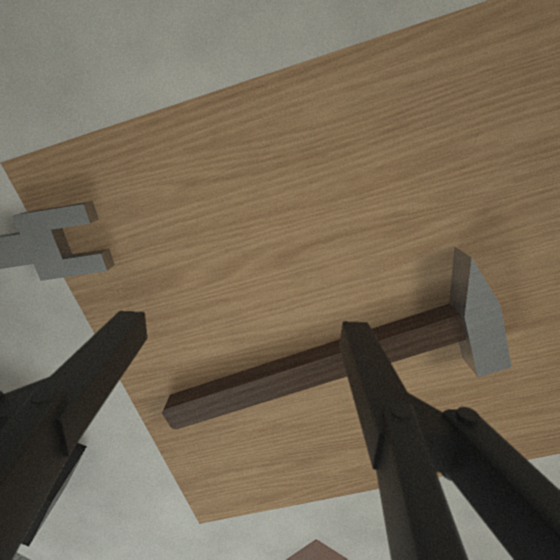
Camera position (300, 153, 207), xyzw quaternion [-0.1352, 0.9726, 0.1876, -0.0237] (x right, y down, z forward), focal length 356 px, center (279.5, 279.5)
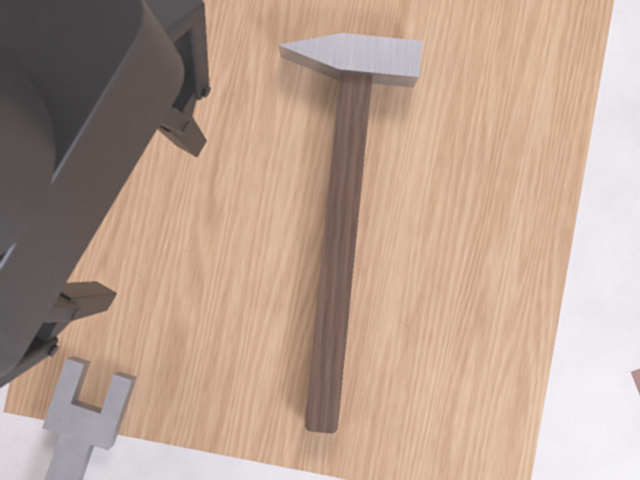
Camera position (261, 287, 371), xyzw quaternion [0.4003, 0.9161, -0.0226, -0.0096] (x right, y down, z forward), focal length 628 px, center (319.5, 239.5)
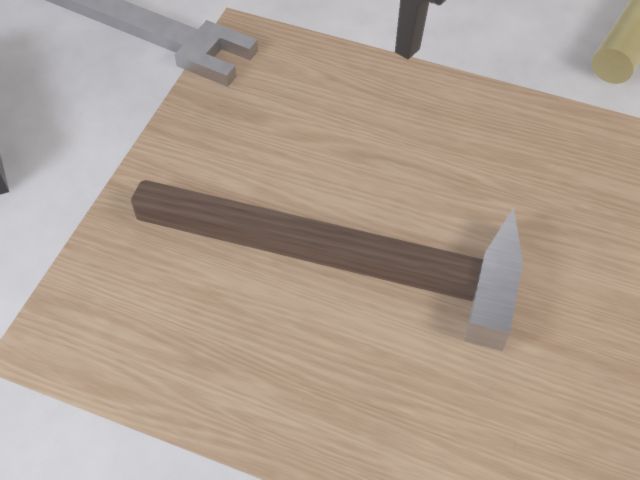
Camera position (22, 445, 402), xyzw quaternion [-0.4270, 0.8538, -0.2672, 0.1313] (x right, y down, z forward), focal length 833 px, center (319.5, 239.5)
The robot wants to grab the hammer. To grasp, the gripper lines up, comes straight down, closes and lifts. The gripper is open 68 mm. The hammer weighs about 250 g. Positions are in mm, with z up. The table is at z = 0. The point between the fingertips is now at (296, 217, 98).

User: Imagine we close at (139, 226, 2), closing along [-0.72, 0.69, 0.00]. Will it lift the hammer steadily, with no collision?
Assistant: No.
